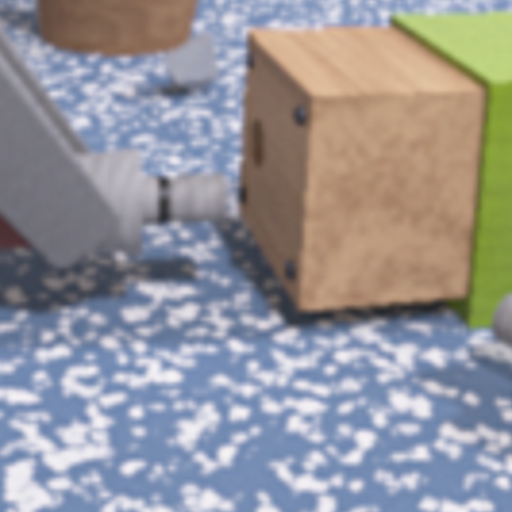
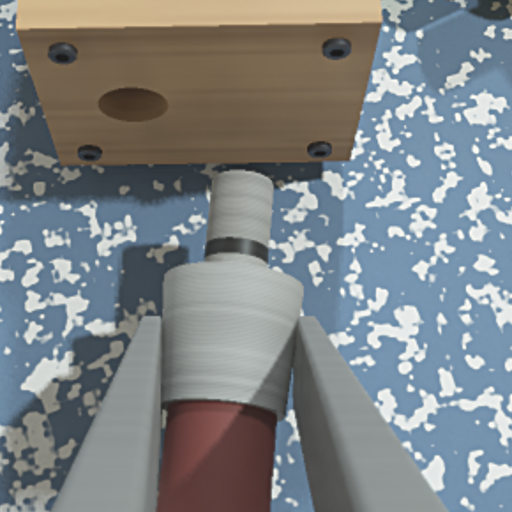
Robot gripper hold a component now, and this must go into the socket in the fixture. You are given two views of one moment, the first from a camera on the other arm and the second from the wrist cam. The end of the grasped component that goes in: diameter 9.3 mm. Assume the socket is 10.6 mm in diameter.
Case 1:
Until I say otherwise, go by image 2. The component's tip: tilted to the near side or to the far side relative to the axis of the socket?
near side
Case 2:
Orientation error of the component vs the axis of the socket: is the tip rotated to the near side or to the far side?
near side
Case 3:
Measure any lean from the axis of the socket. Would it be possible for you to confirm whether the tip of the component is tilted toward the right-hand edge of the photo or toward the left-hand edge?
It is tilted toward the right-hand edge.
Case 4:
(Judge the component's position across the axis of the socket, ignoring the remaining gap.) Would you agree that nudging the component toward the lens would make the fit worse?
No
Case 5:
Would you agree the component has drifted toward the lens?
No
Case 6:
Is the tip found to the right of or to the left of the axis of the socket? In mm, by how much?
right, 16.5 mm
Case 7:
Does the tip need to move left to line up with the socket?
yes
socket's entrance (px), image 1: [257, 143]
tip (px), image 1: [223, 196]
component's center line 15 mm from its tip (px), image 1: [145, 200]
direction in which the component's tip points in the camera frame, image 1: [0.98, -0.01, 0.19]
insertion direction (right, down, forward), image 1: [0.96, 0.01, 0.29]
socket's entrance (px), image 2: [133, 105]
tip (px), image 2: [242, 182]
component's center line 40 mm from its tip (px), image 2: [218, 451]
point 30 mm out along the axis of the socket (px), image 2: [128, 294]
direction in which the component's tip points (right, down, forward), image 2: [0.10, -0.93, 0.36]
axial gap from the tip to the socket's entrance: 10.9 mm
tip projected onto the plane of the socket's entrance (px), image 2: [241, 118]
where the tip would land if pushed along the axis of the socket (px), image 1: [277, 193]
